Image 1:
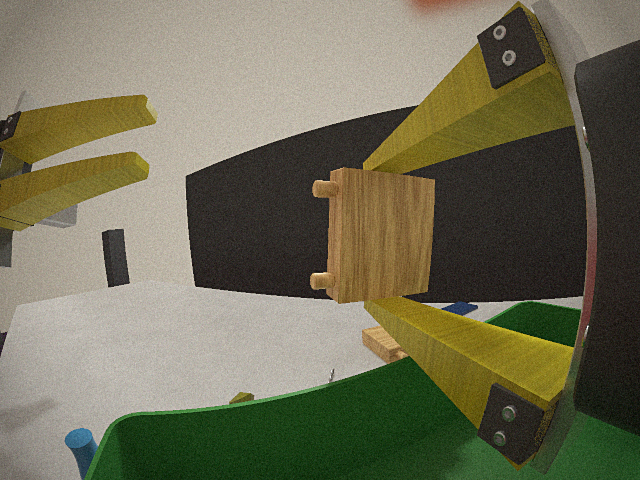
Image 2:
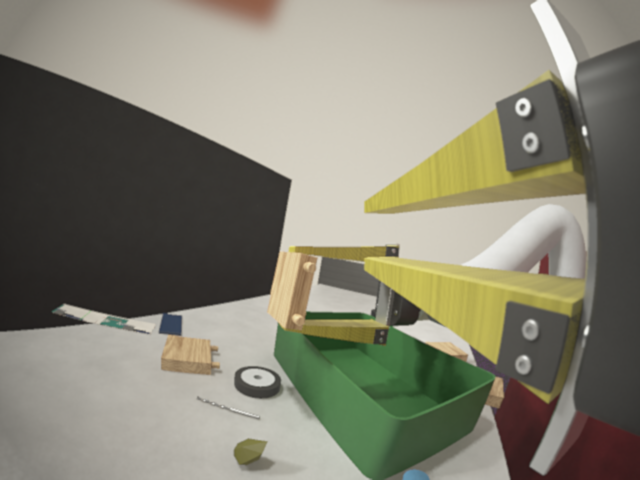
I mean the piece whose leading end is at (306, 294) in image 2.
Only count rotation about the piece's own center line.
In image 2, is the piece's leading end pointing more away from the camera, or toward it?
toward
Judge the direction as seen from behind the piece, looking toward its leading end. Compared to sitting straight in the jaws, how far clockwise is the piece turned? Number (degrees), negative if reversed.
-6
